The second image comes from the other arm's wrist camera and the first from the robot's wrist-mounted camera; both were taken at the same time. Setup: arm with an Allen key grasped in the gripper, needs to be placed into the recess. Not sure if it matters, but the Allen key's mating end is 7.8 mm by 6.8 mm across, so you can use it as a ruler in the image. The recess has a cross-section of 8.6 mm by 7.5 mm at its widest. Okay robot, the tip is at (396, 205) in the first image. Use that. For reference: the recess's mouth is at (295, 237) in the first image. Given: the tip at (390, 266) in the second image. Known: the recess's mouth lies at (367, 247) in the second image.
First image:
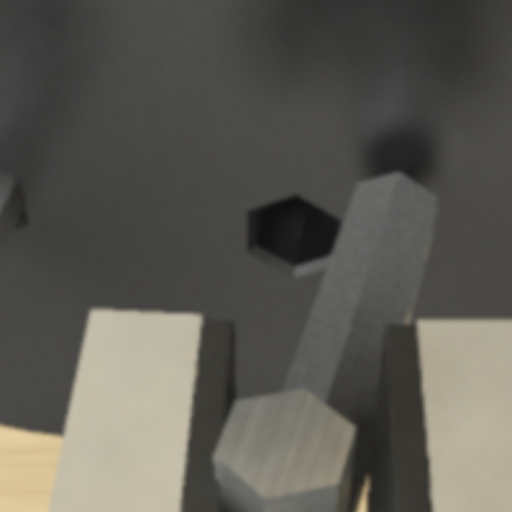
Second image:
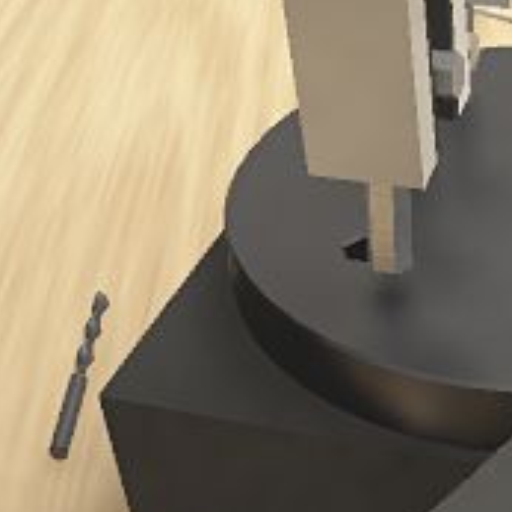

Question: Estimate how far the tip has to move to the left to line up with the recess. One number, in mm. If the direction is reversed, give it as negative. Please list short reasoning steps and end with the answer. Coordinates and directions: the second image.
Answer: Tip at (390, 266), recess at (367, 247)
Gap along the axis ≈ 3.1 mm
Pushed straight in, it lands at (391, 280)
Its miss has a component of 21.7 px to the right
Scale that way ≈ 5.72 px/mm
Offset = 21.7 / 5.72 = 3.8 mm
Final answer: 3.8
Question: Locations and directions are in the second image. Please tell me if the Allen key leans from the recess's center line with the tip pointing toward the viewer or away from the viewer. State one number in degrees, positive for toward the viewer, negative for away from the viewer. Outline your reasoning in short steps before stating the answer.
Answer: Tip at (390, 266)
10 mm back along its center line: (388, 212)
If it were straight, that would be at (386, 216)
The difference has a component of 3.9 px away from the viewer
At about 3.18 px/mm, that's 3.9 / 3.18 = 1.2 mm
Its rear end leans asin(1.2 / 10) = 7° that way, so its tip points toward the viewer
Final answer: 7
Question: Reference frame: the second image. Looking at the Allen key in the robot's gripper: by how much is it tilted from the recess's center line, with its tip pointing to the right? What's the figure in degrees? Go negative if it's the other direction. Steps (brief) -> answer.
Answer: Tip at (390, 266)
10 mm back along its center line: (388, 212)
If it were straight, that would be at (386, 216)
The difference has a component of 2.2 px to the right
At about 6.02 px/mm, that's 2.2 / 6.02 = 0.4 mm
Its rear end leans asin(0.4 / 10) = 2° that way, so its tip points to the left
Final answer: -2
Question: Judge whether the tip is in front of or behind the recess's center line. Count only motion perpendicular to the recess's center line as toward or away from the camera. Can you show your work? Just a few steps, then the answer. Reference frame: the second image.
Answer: The second image: tip at (390, 266), recess at (367, 247)
The first image: tip at (396, 205), recess at (295, 237)
Let g be the gap along the axis, d the offset away from the second image's camera, and s the offset to the right in the second image
s ≈ 3.8 mm
In the second image it looks -3.5 mm out along the axis: 0.83 g + 0.55 d - 0.01 s = -3.5
In the first image it looks 7.8 mm across the axis (right is positive): -0.88 d - 0.48 s = 7.8
Solving: g = 3.1 mm, d = -10.9 mm
Final answer: in front
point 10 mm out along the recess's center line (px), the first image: (278, 315)
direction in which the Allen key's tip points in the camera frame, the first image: [0.26, -0.50, 0.83]
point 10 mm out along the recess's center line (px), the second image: (363, 199)
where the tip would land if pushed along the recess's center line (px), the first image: (399, 182)
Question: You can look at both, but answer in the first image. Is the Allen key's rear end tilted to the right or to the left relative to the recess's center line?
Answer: left
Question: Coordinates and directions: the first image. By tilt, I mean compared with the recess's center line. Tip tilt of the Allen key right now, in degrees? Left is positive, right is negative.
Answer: -7°
